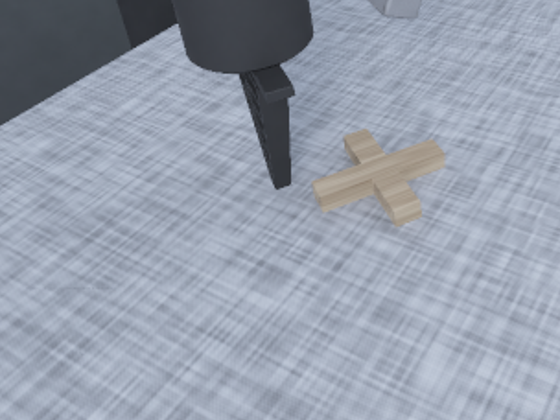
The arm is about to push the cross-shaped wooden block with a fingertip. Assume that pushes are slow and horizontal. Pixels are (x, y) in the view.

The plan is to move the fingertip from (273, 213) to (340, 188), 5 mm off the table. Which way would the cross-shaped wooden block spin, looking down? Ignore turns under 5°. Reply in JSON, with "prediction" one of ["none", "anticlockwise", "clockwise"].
{"prediction": "none"}
